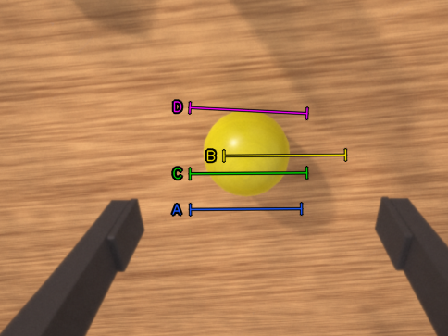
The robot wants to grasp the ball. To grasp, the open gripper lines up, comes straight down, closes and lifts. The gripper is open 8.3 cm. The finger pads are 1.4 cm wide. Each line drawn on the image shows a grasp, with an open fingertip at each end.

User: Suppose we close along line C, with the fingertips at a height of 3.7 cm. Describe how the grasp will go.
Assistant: It's held firmly, and lifts cleanly.
